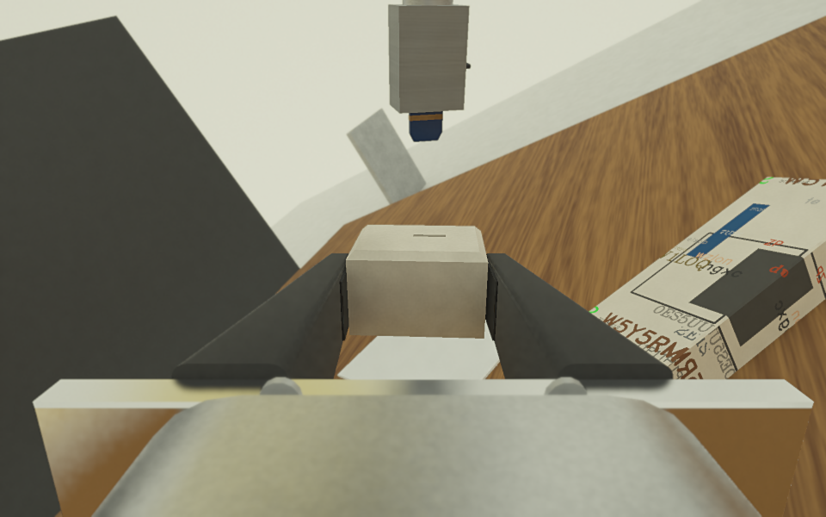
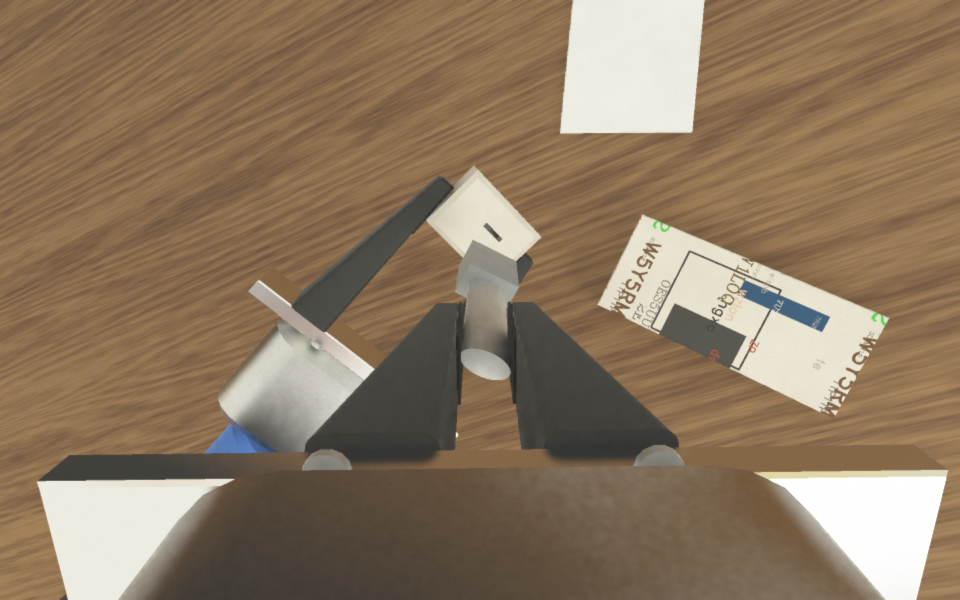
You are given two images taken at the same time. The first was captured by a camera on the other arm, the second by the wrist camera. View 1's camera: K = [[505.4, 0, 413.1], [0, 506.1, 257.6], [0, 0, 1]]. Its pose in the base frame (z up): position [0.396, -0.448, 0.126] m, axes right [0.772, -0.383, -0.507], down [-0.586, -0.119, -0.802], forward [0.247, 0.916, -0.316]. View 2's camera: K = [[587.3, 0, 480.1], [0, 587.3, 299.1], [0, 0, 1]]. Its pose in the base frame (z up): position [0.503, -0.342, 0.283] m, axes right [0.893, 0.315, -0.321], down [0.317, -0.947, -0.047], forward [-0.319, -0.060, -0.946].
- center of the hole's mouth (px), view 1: (429, 235)
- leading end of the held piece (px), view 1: (425, 140)
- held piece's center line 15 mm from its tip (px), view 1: (426, 71)
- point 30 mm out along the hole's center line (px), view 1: (430, 112)
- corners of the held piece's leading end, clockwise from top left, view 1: (412, 141), (436, 139), (437, 140), (413, 142)
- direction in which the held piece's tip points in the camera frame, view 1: [-0.01, 0.88, 0.48]
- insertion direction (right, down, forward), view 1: [0.00, 0.94, 0.34]
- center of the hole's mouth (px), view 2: (492, 232)
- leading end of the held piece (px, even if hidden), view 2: (487, 254)
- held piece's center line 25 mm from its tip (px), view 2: (487, 285)
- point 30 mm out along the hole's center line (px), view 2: (502, 251)
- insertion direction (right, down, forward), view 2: [-0.08, -0.29, 0.95]
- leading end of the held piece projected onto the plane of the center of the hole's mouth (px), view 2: (481, 239)
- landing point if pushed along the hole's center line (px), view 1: (424, 241)
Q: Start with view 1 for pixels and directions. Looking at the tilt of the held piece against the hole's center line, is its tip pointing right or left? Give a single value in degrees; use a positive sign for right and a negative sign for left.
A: -1
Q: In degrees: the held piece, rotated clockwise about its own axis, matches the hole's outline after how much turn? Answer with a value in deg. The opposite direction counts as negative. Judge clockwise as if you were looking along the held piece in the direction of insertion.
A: 19
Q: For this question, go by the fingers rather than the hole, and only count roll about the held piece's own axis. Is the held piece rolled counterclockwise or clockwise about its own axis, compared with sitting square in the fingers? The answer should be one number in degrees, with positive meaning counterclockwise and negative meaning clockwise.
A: -28
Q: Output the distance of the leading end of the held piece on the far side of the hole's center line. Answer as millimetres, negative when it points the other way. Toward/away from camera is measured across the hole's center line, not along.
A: -4.5
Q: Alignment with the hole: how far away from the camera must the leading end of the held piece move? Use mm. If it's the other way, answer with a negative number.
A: 4.5
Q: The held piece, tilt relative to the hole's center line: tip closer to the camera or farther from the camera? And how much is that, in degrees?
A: 9° farther
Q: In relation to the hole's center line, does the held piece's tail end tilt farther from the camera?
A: no
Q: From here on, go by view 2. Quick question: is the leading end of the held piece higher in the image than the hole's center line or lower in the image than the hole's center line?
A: lower
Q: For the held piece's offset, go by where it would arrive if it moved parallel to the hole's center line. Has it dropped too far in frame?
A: Yes
